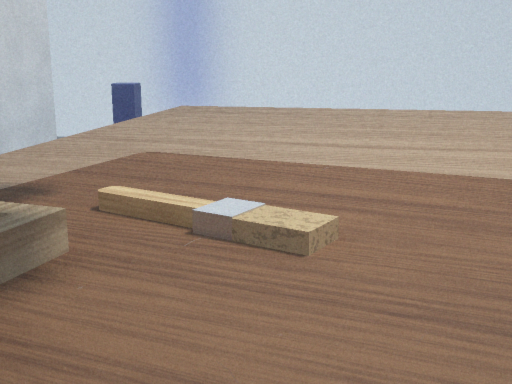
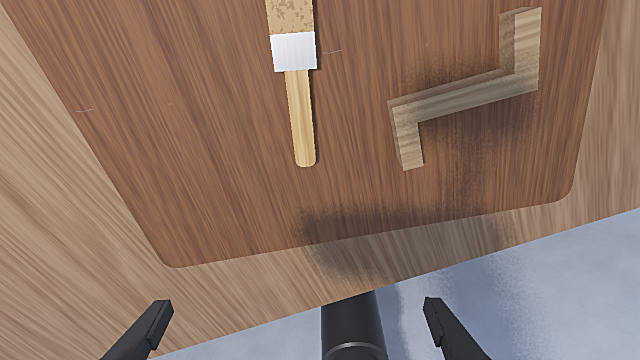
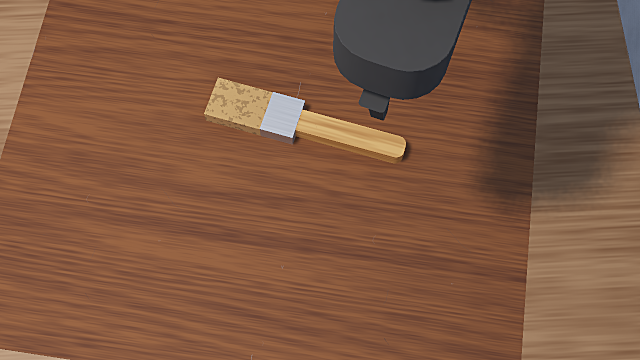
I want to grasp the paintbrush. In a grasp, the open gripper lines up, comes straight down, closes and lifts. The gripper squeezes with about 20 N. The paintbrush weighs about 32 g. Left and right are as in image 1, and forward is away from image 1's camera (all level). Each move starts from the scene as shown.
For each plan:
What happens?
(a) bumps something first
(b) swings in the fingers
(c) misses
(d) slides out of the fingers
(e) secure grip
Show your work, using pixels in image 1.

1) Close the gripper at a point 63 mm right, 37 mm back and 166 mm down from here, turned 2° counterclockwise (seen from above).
Open fingertips: (144, 240) and (267, 196)
Their height above the table: 6 mm
Way in: clear.
The fingers overlap it by 7 mm from their tips.
Width at the pads: 32 mm
Once gripped, the pads press on it head-on.
Weight: about 32 g
Center of mass: (214, 215), 1 mm horizontally from the middle of where it's gripped
The pads can hold that.
Answer: e

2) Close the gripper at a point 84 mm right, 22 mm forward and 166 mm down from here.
Open fingertips: (195, 208) and (297, 177)
Their height above the table: 6 mm
Way in: a finger hits the paintbrush at (200, 201).
Answer: a

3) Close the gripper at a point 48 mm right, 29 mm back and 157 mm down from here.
Open fingertips: (114, 218) and (246, 180)
Their height above the table: 15 mm
Way in: clear.
Between the pads: nothing. They close 3 mm short of it.
Answer: c

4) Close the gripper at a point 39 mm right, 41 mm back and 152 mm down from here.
Open fingertips: (87, 213) and (230, 175)
Their height above the table: 21 mm
Way in: clear.
Between the pads: nothing. They close 9 mm short of it.
Answer: c

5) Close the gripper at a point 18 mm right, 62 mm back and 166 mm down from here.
Open fingertips: (32, 257) and (194, 207)
Their height above the table: 6 mm
Way in: a finger hits the Z-shaped part at (25, 224).
Answer: a

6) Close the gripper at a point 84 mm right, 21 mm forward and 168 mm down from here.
Open fingertips: (194, 213) and (296, 181)
Their height above the table: 4 mm
Way in: a finger hits the paintbrush at (198, 201).
Answer: a
